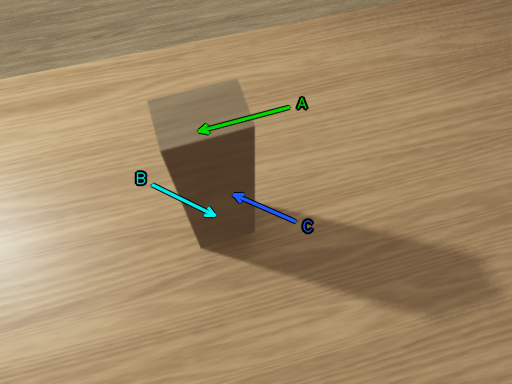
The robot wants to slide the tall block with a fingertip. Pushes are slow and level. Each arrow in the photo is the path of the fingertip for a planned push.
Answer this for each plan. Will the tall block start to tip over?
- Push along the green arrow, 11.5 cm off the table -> Yes.
